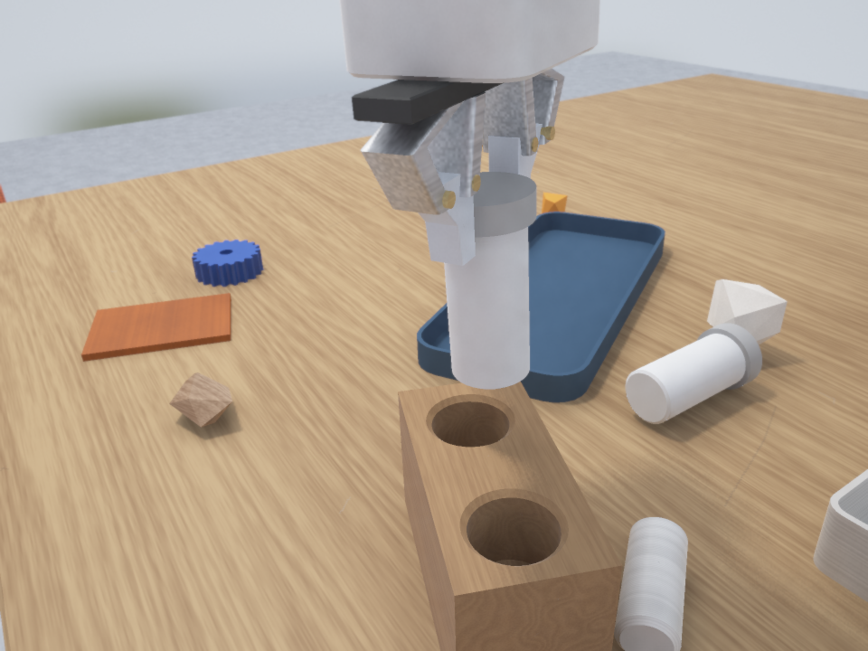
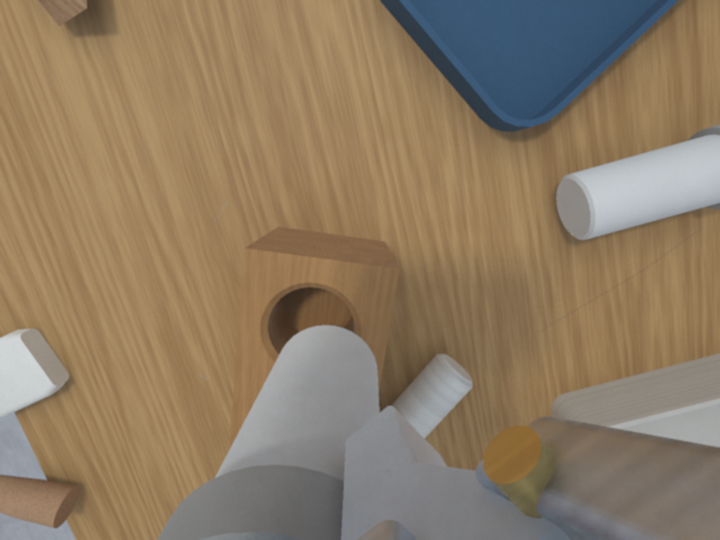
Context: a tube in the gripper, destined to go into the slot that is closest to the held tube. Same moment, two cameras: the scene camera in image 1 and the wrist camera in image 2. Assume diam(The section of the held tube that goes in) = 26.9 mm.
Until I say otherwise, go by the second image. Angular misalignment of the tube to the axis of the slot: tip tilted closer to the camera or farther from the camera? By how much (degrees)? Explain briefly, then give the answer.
If it were straight, the tube would be seen about 28° from end-on
It's seen about 27° from end-on
Its tail end leans 28 - 27 = 1° closer to the camera, so its tip points farther from the camera
=> 1° farther

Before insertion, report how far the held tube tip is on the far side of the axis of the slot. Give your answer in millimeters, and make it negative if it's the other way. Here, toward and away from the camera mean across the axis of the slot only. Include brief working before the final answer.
The second image: tip at (327, 371), slot at (310, 331)
The first image: tip at (490, 369), slot at (470, 419)
Let g be the gap along the axis, d the offset away from the second image's camera, and s the offset to the right in the second image
s ≈ 7.1 mm
In the second image it looks 9.1 mm out along the axis: 0.38 g + 0.92 d - 0.07 s = 9.1
In the first image it looks 17.0 mm out along the axis: 0.81 g - 0.58 d + 0.1 s = 17.0
Solving: g = 21.3 mm, d = 1.6 mm
=> 1.6
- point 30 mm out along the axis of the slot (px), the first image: (469, 347)
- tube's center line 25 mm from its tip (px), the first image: (488, 305)
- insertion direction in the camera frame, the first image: [0.03, 0.88, 0.48]
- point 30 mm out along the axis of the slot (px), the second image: (298, 377)
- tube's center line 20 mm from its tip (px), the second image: (318, 413)
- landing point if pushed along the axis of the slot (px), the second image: (331, 339)
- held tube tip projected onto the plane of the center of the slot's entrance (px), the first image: (490, 419)

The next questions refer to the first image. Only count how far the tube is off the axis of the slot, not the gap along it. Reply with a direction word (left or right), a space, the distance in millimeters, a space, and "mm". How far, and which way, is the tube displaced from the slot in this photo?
right 7.2 mm

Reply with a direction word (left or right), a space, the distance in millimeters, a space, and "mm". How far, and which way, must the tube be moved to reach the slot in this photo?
left 7.2 mm

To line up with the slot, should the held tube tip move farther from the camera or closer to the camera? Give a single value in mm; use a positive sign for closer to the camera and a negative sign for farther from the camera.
-0.3
